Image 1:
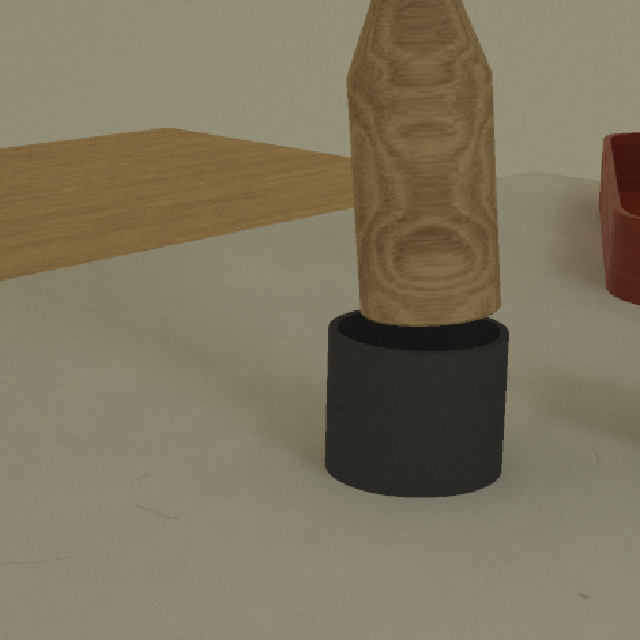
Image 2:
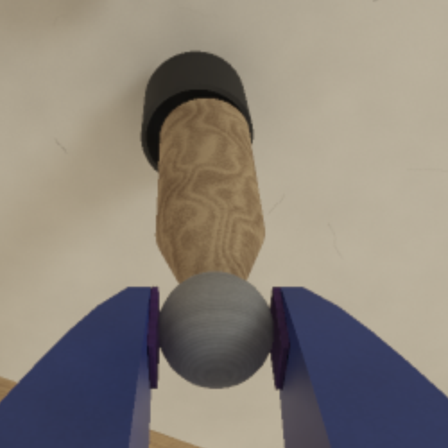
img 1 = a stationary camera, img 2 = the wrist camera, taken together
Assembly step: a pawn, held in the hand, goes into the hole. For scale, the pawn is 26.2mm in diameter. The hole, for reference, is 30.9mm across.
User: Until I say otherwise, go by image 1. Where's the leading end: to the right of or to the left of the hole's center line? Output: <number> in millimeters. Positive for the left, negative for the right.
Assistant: -2.0
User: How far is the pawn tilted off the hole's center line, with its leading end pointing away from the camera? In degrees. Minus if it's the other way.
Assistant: -1
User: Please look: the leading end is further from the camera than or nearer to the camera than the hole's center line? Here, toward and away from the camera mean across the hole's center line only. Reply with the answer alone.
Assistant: Nearer
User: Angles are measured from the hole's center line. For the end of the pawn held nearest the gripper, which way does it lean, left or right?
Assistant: left
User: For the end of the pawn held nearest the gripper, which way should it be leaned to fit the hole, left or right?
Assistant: right
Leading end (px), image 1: (430, 309)
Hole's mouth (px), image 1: (419, 328)
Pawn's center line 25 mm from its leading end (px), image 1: (424, 176)
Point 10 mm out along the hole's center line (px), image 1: (421, 276)
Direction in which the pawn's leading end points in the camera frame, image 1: [0.04, 0.97, 0.25]
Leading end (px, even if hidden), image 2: (204, 138)
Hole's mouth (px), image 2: (196, 138)
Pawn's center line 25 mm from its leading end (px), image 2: (207, 189)
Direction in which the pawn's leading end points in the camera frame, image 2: [0.01, -0.68, 0.73]
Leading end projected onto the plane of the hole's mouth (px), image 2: (204, 131)
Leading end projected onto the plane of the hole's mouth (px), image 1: (429, 332)
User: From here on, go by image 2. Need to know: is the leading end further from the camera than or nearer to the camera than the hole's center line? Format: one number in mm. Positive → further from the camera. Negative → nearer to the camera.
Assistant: -2.0
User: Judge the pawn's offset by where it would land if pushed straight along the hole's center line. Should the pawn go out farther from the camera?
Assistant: Yes
